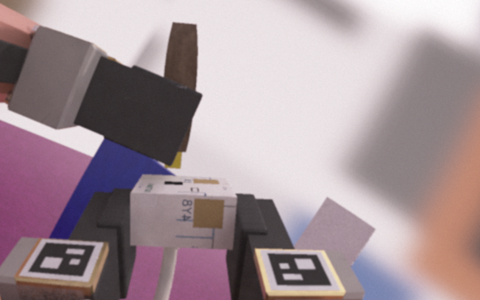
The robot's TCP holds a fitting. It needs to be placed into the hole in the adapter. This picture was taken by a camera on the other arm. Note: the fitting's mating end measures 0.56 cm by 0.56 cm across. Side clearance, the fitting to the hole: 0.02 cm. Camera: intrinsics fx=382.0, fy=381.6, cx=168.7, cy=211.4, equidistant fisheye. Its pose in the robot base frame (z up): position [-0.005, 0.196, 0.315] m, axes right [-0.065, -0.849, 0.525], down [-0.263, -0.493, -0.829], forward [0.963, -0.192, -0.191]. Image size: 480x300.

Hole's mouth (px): (173,183)
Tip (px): (172,167)
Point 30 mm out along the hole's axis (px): (176,89)
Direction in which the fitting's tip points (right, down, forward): [-0.08, 0.95, 0.31]
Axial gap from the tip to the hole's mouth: 3.5 mm
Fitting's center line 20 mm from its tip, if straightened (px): (174,109)
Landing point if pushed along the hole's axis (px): (172,176)
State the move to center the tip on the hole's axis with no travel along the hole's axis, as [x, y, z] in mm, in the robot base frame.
[-11.7, 0.3, -0.2]
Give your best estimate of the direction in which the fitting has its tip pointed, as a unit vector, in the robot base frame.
[0.06, -0.46, -0.89]
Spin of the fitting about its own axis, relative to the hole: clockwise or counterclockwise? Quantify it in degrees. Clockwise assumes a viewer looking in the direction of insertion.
Unclear from this view: probably between 1 degree counterclockwise and 31 degrees counterclockwise. A closer look or another angle would help.
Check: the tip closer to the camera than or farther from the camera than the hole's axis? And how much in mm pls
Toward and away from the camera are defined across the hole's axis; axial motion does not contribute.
11.7 mm farther
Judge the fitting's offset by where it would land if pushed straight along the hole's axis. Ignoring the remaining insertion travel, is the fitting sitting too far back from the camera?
Yes.
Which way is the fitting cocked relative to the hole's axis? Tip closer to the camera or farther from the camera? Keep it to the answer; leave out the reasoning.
Farther
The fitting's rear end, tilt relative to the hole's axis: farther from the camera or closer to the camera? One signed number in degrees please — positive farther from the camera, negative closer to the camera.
-3
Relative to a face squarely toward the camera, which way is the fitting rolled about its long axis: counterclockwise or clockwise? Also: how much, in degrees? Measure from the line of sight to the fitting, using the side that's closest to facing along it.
Can't tell exactly from this view: somewhere between 4 degrees clockwise and 25 degrees counterclockwise. I'd look again from closer, or from another side.
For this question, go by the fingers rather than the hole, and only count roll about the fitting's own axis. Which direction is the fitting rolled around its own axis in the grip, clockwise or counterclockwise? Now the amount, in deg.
Can't tell exactly from this view: probably between 1 degree counterclockwise and 30 degrees counterclockwise. A closer look or another angle would help.
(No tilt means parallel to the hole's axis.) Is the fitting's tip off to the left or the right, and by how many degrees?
The left, 3°
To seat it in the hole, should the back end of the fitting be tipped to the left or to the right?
left
